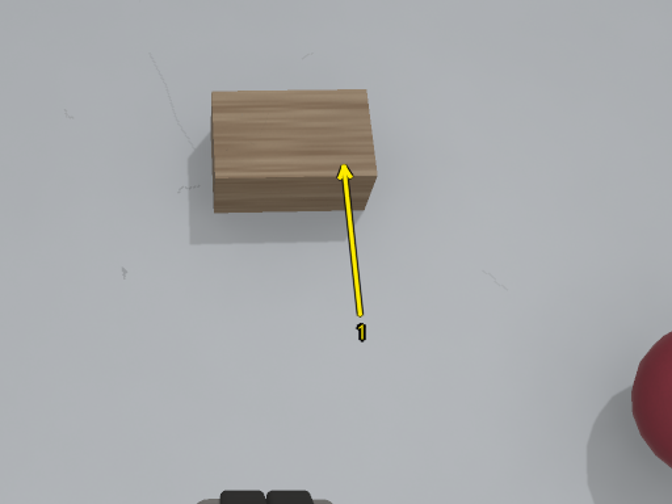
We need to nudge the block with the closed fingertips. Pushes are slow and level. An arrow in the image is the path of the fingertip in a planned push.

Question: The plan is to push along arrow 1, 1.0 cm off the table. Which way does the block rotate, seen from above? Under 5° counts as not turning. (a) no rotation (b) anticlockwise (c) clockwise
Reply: b
